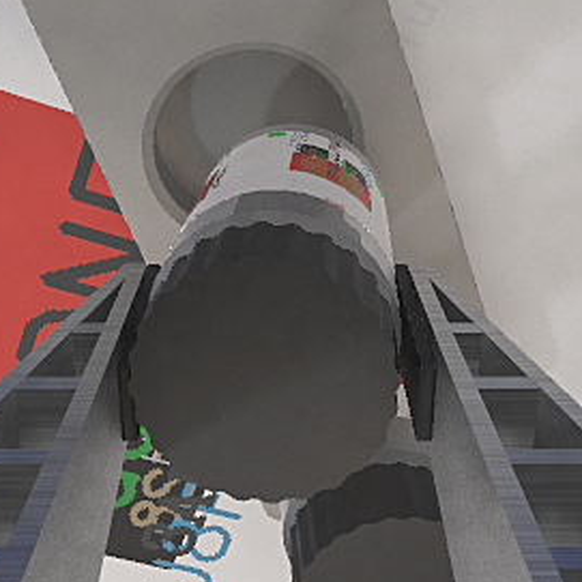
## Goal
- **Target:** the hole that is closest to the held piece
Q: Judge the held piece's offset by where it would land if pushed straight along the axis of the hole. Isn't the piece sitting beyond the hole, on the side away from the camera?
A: Yes
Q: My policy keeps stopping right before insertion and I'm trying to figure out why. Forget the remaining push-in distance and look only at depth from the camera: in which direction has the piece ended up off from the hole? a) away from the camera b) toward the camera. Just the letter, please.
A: a
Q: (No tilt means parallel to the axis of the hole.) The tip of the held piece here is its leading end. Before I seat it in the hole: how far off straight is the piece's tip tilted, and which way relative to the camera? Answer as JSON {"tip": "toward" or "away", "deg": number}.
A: {"tip": "away", "deg": 9}
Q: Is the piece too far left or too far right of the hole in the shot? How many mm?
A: Right, 6 mm
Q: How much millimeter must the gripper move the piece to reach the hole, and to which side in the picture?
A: 6 mm to the left
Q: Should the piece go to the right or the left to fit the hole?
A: It should go to the left.
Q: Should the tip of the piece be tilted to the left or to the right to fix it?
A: The tip should be tilted to the left.
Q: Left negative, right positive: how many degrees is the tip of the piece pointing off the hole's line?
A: 7°
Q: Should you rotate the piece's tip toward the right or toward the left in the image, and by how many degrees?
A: Toward the left, 7°
